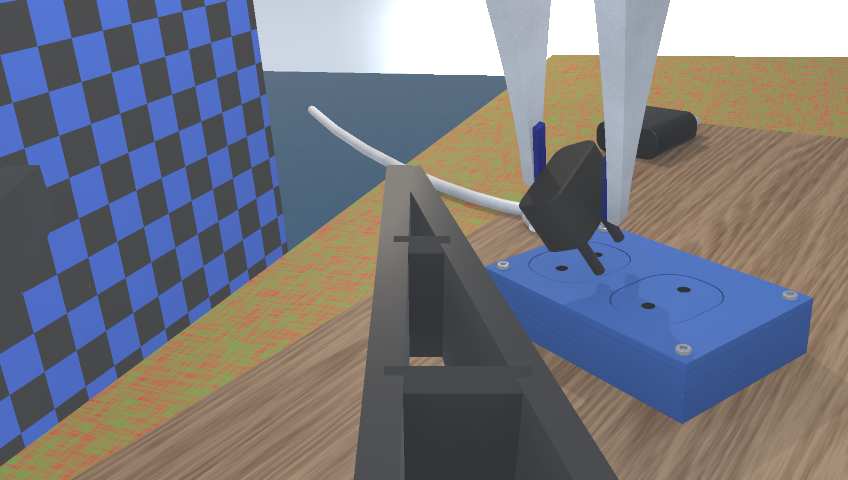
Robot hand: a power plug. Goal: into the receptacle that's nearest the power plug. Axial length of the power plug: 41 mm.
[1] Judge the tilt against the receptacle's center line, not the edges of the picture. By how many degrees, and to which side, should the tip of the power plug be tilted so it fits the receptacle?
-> 29.4° to the left

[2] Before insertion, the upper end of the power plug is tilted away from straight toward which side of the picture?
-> Left

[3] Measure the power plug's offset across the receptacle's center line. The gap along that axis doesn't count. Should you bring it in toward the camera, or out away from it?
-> Out away from it

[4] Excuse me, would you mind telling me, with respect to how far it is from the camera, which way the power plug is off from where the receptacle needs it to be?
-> Too near the camera

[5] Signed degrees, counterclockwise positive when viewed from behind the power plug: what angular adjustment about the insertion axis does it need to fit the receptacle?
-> -15.4

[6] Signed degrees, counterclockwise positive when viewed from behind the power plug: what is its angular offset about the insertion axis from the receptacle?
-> +15.4

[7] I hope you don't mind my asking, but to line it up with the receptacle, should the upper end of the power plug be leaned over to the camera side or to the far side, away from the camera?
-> Far side

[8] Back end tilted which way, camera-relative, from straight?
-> Toward the camera.

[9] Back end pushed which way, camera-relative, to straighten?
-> Away from the camera.

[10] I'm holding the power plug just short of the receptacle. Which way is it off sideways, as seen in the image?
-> Right.

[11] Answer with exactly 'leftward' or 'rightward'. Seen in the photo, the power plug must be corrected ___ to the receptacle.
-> leftward

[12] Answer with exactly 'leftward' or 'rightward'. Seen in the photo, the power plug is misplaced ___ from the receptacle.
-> rightward
